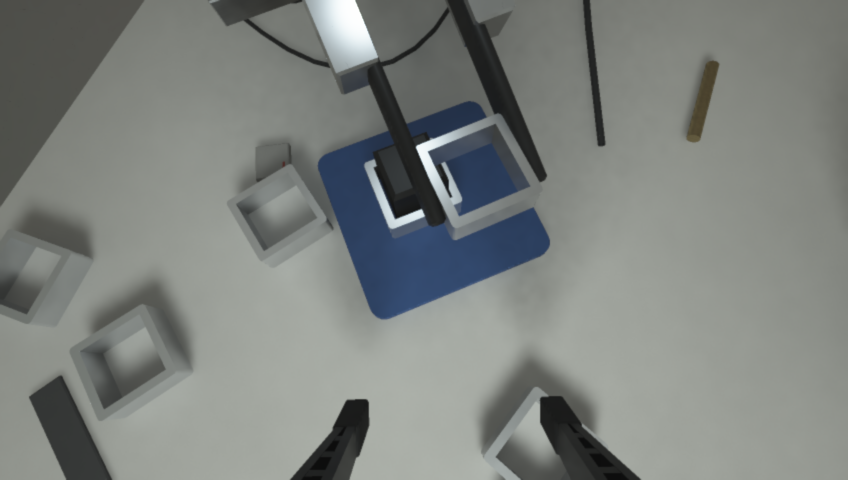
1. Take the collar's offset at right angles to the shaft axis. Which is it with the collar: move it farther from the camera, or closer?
Move it farther from the camera, 12.8 mm.
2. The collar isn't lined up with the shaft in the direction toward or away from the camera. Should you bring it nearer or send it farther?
Farther
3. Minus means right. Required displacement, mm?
26.5 mm
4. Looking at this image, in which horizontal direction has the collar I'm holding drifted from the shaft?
To the right.
